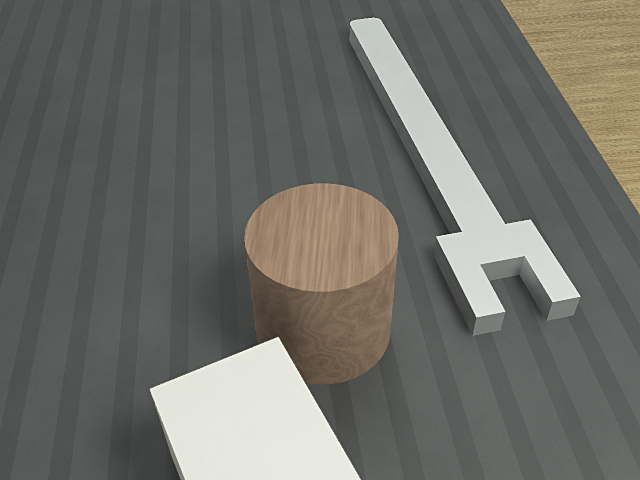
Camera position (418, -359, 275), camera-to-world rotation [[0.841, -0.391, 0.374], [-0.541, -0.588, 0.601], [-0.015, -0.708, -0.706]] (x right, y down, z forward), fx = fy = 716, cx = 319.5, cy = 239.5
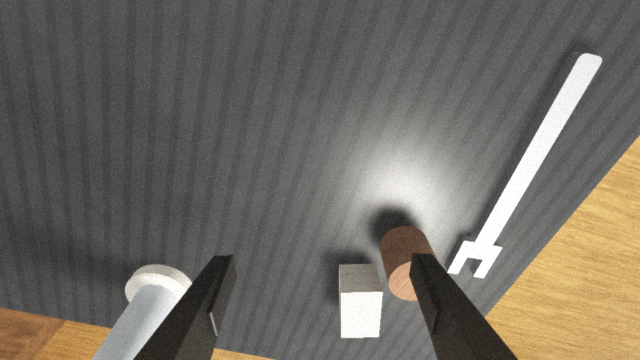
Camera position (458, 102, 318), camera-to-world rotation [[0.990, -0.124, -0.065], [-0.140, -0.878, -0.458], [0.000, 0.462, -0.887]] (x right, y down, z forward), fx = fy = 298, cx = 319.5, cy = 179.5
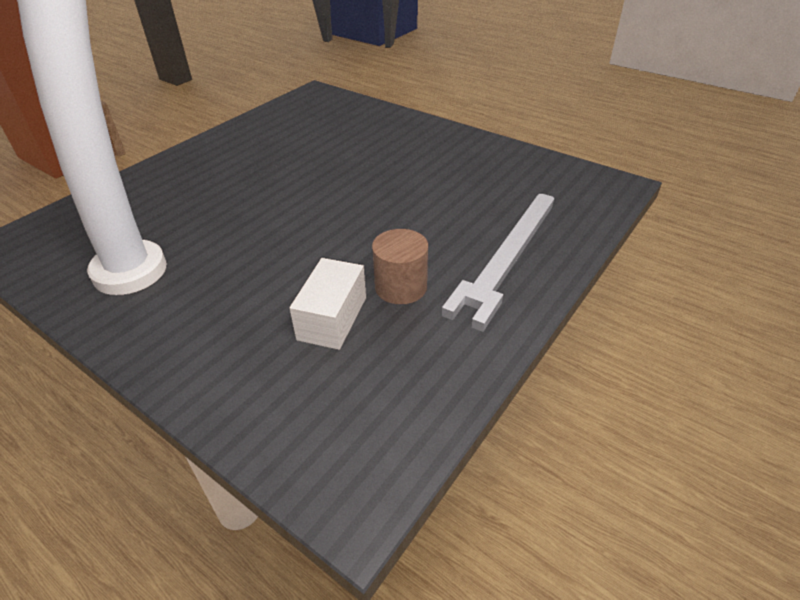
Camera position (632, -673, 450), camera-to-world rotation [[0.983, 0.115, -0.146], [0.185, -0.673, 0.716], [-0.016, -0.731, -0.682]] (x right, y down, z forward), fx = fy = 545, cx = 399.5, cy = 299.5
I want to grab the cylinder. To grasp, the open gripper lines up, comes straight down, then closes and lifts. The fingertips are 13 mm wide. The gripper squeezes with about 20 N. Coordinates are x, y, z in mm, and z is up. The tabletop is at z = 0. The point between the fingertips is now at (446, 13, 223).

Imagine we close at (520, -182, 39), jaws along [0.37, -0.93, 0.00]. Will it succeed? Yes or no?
Yes
